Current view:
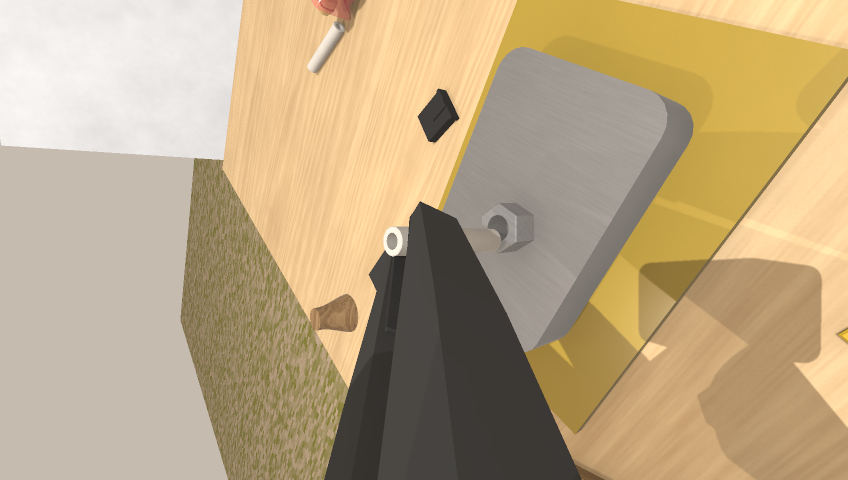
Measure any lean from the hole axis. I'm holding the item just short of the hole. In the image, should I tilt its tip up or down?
Up

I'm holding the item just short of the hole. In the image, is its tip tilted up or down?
Down

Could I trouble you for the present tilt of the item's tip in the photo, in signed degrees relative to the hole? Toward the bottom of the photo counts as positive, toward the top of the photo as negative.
+3°

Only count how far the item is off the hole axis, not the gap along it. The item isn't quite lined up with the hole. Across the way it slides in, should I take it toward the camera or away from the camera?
toward

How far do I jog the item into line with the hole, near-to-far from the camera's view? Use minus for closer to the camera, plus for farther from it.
-1.2 mm

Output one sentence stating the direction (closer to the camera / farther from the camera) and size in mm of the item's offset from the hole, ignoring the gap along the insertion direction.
The item is 1.2 mm farther from the camera.

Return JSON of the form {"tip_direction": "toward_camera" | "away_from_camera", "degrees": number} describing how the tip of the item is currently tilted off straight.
{"tip_direction": "away_from_camera", "degrees": 3}

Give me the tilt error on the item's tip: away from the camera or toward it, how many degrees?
Away from the camera, 3°

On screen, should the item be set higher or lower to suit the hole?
higher
